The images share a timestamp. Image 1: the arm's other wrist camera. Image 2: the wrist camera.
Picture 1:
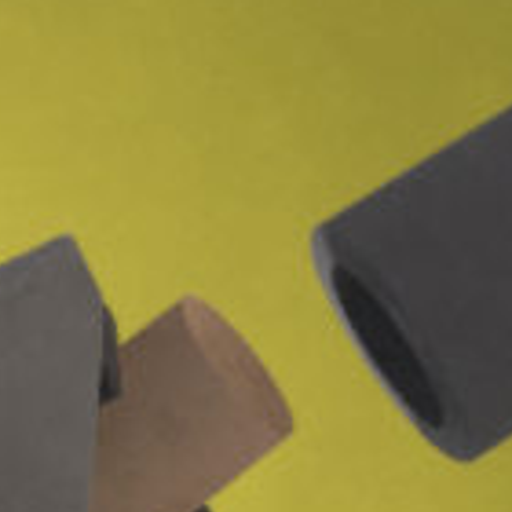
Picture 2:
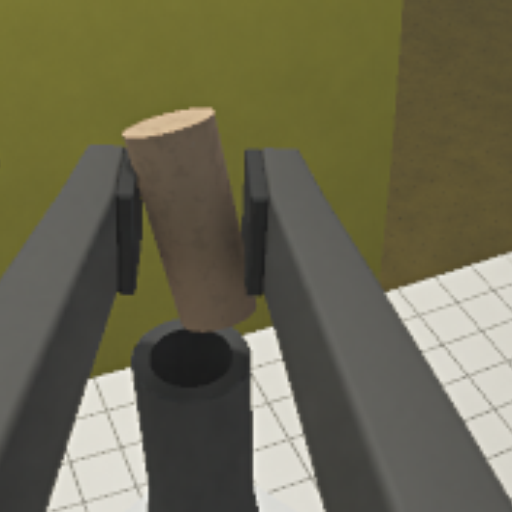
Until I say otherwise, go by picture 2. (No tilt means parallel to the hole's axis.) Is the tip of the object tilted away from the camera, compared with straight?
No

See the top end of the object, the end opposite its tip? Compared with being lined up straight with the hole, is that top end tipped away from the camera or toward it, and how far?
Away from the camera, 18.6 degrees.

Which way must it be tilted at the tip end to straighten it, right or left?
left

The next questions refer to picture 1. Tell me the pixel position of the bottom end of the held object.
(238, 363)

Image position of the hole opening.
(384, 346)

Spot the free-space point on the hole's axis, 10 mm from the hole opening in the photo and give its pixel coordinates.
(267, 421)

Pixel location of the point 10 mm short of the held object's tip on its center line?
(131, 447)

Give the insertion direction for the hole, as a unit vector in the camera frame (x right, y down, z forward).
[0.85, -0.51, 0.12]

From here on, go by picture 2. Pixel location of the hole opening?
(191, 356)

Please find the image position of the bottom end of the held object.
(218, 313)

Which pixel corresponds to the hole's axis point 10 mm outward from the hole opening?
(187, 312)

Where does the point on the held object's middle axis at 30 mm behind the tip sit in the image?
(170, 130)

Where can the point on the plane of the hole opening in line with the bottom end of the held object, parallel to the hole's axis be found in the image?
(220, 357)

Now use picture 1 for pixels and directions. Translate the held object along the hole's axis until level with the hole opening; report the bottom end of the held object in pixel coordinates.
(354, 290)
